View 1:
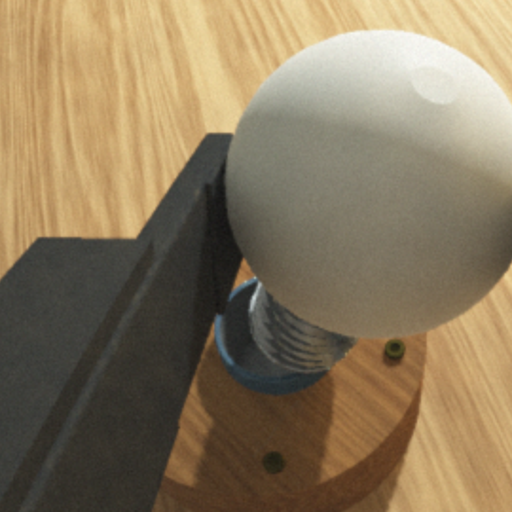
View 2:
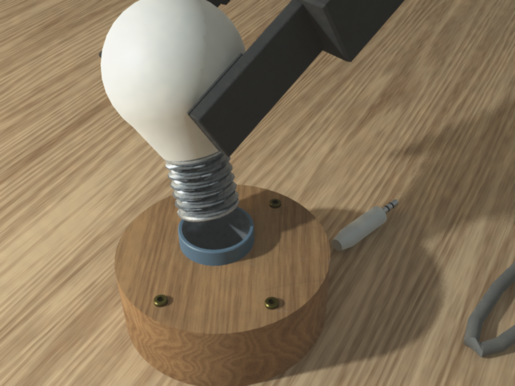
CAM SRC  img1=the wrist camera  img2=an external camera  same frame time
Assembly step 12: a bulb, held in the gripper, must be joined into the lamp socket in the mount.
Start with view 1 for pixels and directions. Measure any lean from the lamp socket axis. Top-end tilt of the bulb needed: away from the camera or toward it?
The top end needs tilting 6.8° away from the camera.
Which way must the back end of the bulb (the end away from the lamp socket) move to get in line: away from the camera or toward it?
Away from the camera
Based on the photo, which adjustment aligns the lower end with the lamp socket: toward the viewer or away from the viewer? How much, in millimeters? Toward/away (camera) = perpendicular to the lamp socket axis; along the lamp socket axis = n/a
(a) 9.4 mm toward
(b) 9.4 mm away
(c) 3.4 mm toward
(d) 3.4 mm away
d
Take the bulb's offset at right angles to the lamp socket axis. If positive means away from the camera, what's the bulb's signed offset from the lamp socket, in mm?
-3.4 mm
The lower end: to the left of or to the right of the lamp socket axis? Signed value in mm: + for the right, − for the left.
+6.0
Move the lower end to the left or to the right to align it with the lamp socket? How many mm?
Left, 6.0 mm
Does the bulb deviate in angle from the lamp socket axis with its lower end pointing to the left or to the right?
Left
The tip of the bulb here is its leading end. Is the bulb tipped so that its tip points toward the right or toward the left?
Its tip points toward the left.
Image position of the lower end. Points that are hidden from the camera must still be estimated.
(301, 324)
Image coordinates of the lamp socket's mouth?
(275, 325)
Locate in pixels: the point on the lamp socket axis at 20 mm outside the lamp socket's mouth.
(265, 280)
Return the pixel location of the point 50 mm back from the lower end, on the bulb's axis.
(365, 208)
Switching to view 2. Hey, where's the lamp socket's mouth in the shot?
(216, 226)
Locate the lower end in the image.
(209, 208)
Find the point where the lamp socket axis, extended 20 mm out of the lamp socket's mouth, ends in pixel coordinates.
(213, 186)
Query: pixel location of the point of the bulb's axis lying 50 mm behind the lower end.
(180, 88)
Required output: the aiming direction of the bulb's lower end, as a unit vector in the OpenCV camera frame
[0.19, 0.91, 0.38]
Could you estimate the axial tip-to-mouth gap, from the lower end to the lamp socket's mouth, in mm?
3.9 mm
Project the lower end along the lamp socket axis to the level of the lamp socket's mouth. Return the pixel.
(209, 216)
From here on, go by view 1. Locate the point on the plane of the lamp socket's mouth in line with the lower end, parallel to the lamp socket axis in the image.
(302, 332)
